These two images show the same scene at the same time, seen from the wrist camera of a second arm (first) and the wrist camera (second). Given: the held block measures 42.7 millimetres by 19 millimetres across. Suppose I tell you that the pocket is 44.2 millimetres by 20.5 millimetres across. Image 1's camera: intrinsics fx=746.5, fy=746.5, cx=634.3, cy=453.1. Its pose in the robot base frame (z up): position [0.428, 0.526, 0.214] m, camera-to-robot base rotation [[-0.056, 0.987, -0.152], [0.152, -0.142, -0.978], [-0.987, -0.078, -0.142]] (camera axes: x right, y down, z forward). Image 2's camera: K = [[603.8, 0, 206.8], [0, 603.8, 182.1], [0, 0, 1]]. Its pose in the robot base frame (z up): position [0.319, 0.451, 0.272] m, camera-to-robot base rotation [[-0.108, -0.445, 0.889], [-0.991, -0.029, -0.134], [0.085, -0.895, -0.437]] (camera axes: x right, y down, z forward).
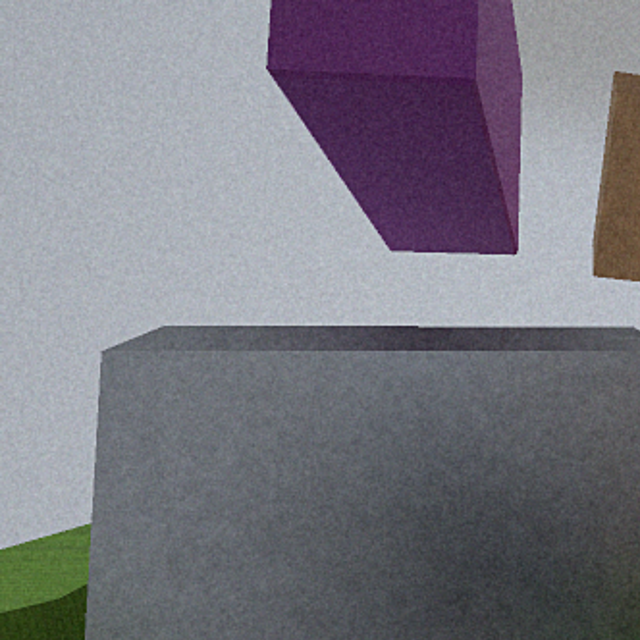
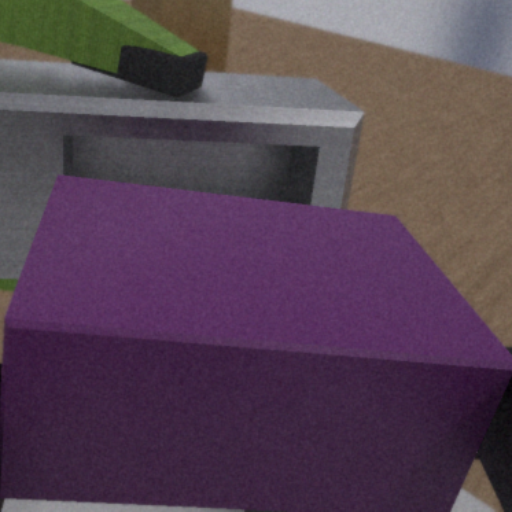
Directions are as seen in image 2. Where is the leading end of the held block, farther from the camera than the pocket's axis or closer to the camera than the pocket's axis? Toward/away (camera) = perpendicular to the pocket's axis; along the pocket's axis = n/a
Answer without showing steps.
Closer
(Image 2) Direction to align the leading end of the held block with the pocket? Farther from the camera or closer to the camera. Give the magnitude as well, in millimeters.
Farther, 2.5 mm
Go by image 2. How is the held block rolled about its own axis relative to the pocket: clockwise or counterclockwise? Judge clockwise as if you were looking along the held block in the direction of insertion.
Clockwise
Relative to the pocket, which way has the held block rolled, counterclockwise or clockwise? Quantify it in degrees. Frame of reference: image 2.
Clockwise, 4.7°
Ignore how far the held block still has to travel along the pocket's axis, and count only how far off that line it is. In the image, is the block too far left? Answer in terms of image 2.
No
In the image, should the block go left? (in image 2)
Yes
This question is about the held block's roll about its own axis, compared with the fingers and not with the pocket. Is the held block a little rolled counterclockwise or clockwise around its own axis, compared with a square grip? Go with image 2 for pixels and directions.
Clockwise
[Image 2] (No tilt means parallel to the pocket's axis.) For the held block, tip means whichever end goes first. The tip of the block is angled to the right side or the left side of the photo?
It is angled to the right side.
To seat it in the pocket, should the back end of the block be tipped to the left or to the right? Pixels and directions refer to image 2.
right
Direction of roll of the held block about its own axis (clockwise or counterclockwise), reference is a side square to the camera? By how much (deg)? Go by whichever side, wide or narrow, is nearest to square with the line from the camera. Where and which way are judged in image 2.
Clockwise, 20.0°
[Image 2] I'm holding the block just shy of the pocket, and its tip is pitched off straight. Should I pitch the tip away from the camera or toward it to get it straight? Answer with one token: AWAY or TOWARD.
AWAY
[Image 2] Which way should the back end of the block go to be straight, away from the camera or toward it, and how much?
Toward the camera, 1.9 degrees.
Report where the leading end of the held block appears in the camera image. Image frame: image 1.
(422, 187)
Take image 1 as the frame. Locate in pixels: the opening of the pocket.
(448, 425)
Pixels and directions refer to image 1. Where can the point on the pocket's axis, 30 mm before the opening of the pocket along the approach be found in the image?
(446, 179)
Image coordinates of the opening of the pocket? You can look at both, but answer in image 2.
(190, 196)
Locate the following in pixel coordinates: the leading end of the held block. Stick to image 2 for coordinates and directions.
(219, 260)
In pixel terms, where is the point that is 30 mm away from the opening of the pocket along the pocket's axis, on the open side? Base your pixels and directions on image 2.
(211, 282)
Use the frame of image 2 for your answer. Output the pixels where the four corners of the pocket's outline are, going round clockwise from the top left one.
(63, 134), (319, 146), (303, 250), (63, 245)
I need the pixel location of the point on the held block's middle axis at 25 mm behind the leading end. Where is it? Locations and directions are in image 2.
(247, 398)
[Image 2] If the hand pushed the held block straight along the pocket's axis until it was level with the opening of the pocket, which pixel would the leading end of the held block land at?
(197, 180)
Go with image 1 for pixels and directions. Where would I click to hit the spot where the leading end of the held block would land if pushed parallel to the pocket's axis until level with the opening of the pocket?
(423, 427)
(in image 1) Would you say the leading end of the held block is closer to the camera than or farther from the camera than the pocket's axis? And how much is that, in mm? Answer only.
Farther, 1.2 mm
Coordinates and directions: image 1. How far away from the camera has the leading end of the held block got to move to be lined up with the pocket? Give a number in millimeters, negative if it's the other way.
-1.2
